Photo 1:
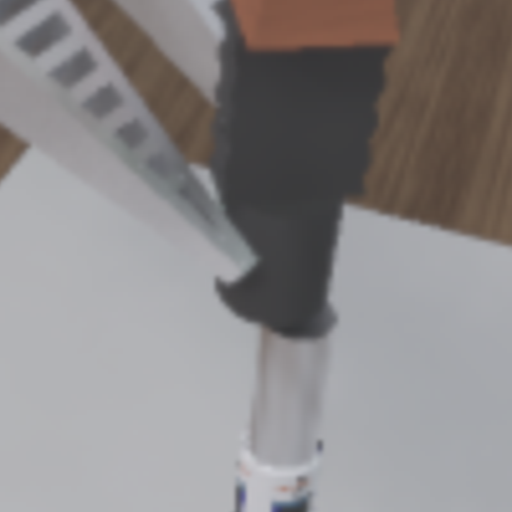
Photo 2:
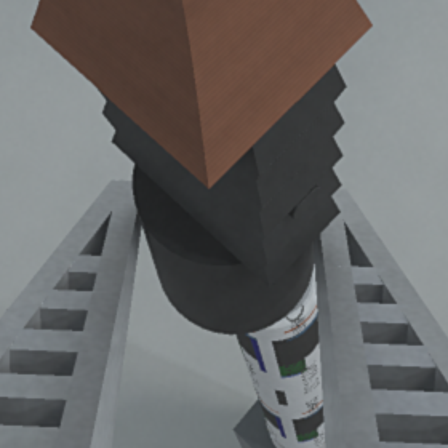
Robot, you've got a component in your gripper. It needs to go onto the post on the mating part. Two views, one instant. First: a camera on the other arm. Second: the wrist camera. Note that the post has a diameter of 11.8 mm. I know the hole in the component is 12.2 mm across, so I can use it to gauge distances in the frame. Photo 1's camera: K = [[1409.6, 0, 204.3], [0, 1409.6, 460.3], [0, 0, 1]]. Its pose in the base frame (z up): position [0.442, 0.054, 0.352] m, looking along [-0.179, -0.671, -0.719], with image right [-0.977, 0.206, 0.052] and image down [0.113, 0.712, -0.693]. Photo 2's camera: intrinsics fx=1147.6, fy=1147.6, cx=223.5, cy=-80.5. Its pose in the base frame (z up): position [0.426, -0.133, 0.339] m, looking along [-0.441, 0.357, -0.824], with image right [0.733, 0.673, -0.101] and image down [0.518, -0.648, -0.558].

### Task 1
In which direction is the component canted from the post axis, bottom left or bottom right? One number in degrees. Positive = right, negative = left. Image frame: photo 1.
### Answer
-1.0
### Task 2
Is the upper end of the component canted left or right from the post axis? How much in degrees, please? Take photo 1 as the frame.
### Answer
1.0° right
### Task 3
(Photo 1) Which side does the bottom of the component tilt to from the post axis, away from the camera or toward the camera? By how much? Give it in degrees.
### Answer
3.0° away
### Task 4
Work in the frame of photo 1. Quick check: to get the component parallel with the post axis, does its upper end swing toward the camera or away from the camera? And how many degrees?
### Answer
3.0° away
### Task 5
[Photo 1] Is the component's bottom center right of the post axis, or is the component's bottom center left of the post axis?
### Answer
left
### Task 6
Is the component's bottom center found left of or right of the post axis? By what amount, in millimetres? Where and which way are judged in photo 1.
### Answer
4.6 mm left
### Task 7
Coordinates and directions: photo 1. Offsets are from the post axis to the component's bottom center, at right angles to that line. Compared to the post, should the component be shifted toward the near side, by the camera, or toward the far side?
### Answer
Toward the near side, 4.8 mm.
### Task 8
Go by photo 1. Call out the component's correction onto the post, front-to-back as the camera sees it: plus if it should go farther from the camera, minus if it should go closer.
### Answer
-4.8 mm
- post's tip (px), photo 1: [299, 315]
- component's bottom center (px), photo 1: [271, 289]
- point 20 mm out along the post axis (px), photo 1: [313, 208]
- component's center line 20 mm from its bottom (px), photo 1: [285, 186]
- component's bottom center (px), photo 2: [235, 254]
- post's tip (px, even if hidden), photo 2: [252, 200]
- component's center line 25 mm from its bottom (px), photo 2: [220, 159]
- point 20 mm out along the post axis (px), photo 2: [236, 130]
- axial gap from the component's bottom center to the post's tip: 0.6 mm
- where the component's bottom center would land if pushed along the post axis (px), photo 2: [235, 256]
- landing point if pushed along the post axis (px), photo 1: [271, 292]
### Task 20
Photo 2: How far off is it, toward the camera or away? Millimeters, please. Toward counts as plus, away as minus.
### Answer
+5.8 mm
